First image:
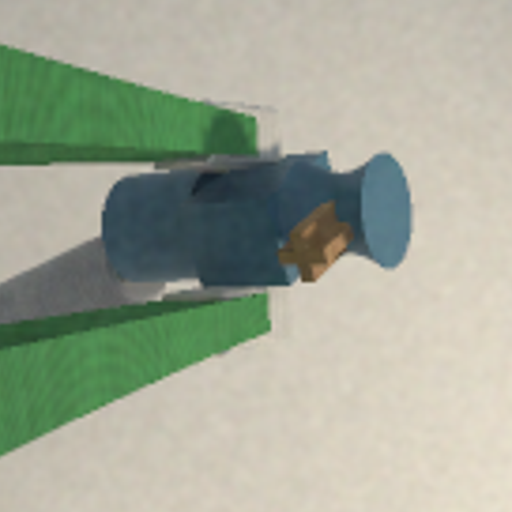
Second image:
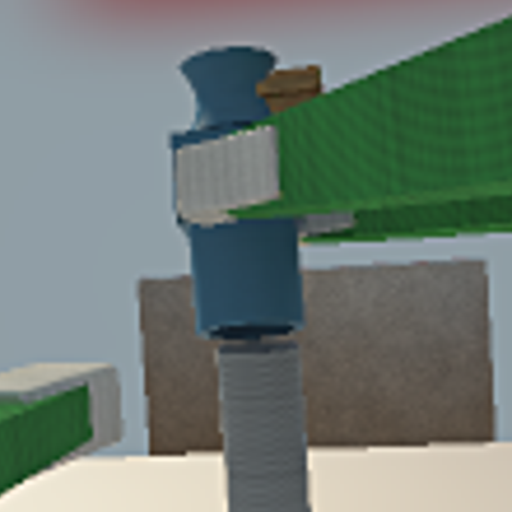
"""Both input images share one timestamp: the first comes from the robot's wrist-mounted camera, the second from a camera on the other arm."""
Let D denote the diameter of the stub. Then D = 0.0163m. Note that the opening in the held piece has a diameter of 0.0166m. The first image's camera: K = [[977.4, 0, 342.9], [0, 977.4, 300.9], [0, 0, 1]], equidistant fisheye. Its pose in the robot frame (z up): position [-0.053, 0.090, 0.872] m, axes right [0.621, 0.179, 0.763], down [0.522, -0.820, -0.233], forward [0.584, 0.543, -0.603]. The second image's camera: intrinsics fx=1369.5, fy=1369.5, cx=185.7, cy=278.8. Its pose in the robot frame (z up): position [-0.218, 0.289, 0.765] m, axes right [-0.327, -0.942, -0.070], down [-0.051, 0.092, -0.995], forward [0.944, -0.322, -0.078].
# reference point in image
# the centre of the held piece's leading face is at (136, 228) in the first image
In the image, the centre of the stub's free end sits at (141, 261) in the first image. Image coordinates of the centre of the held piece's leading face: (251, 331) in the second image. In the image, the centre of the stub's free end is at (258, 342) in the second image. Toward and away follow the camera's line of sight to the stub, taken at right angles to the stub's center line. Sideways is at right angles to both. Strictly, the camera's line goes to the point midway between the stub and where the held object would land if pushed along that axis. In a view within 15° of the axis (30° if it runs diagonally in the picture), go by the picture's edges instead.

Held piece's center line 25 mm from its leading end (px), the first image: (244, 220)
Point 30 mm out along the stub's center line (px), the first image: (249, 216)
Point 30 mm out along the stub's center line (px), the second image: (247, 187)
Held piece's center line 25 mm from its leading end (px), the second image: (240, 203)
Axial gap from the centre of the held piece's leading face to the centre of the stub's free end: 3 mm
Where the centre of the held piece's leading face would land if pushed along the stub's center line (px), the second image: (252, 346)
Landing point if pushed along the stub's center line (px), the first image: (126, 233)
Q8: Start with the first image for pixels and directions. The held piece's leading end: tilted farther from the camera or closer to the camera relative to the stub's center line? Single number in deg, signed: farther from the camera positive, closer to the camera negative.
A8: -6
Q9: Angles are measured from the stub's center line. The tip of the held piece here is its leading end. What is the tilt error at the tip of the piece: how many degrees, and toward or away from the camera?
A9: 6° toward the camera
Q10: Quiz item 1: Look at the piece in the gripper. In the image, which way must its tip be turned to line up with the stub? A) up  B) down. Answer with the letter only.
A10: B
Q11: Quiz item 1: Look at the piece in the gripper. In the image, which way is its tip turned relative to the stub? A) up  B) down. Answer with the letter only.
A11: A
